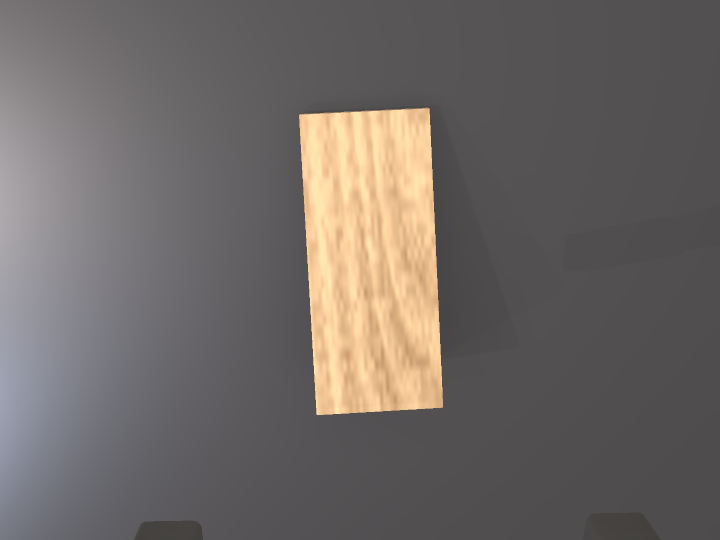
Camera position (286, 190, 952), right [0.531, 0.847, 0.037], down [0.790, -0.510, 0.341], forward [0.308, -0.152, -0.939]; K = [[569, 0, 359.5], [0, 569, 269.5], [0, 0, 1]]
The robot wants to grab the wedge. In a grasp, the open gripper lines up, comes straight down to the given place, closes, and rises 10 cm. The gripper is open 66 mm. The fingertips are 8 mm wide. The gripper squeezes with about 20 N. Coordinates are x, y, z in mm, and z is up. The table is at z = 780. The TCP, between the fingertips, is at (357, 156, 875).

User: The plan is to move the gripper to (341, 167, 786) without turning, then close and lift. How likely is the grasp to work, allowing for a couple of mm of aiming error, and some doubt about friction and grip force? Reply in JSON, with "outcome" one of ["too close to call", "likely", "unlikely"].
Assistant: {"outcome": "likely"}

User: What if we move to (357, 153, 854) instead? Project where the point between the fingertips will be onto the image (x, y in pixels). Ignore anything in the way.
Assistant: (373, 469)

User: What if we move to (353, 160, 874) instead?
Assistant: (402, 511)

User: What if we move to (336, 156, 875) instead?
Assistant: (331, 459)

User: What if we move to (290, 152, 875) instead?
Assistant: (121, 242)

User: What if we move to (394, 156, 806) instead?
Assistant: (435, 441)

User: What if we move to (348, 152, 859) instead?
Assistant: (348, 457)
